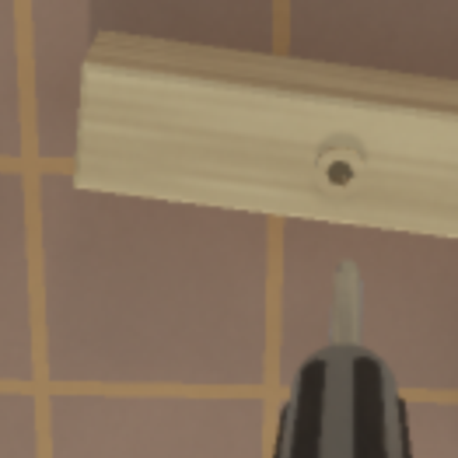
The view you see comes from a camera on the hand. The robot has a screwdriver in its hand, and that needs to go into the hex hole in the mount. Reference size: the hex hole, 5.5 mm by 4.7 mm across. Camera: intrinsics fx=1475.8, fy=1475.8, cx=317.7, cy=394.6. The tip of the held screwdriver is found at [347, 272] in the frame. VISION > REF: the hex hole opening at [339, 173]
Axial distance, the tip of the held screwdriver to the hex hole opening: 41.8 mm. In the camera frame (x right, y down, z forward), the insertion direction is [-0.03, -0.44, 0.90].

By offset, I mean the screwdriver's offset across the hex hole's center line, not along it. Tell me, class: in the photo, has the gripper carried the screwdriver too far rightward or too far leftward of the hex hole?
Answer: It has carried it too far leftward.
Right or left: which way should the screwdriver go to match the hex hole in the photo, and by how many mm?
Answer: Right, 1.1 mm
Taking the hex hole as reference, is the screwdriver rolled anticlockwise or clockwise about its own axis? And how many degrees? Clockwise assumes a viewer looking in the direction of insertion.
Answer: Unclear from this view: somewhere between 10° clockwise and 26° anticlockwise. I'd look again from closer, or from another side.
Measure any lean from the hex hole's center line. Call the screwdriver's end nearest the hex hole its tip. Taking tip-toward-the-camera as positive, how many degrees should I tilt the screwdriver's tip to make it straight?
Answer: 10 degrees
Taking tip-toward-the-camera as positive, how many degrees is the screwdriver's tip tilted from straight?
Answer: -10 degrees
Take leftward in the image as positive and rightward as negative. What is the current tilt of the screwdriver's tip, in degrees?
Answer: -2°
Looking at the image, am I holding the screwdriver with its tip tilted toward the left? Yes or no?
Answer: No
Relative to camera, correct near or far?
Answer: Near
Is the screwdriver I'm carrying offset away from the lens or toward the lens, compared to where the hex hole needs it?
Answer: It's offset away from the lens.
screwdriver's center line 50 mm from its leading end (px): [345, 340]
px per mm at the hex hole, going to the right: 5.1
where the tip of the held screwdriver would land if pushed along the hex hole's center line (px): [337, 195]
